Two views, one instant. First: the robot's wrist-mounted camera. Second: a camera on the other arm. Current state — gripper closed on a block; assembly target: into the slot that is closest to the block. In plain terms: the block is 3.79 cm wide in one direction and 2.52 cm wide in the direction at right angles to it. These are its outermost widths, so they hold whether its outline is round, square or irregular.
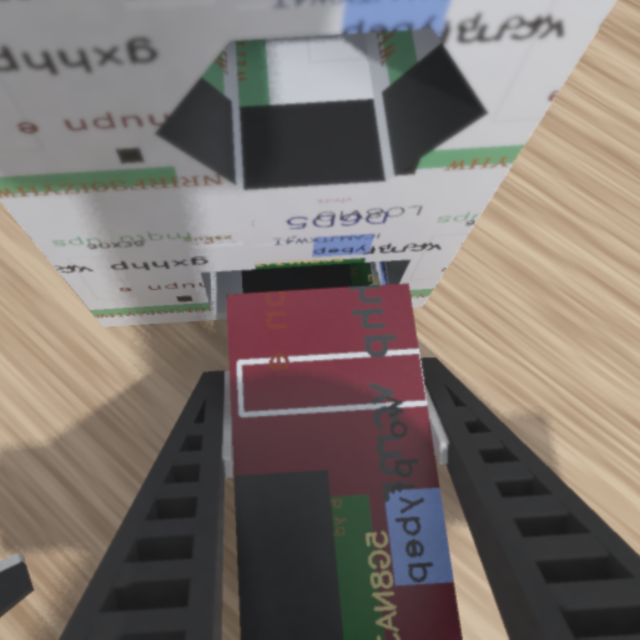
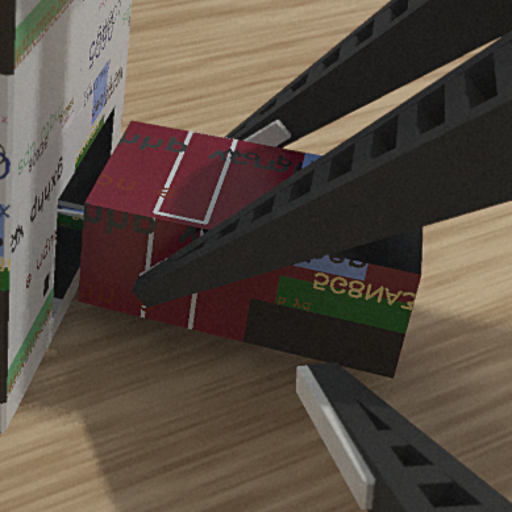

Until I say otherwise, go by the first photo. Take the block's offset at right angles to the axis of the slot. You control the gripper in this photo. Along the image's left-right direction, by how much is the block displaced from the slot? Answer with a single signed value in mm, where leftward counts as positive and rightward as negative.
-2 mm
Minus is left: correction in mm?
-2 mm
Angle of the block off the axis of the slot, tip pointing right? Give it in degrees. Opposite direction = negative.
0
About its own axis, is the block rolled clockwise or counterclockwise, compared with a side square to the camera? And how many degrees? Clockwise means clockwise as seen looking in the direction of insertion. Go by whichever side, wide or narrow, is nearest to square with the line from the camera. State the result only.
clockwise, 4°
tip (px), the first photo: (314, 306)
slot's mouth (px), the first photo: (303, 288)
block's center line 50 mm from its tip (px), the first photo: (338, 556)
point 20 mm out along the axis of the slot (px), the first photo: (311, 378)
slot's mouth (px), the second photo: (84, 208)
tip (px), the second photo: (105, 207)
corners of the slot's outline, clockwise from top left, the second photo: (115, 105), (106, 215), (51, 320), (57, 199)
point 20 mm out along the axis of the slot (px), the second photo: (173, 227)
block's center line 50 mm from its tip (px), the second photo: (337, 256)
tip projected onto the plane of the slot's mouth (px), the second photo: (87, 203)
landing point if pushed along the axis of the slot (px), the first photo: (313, 288)
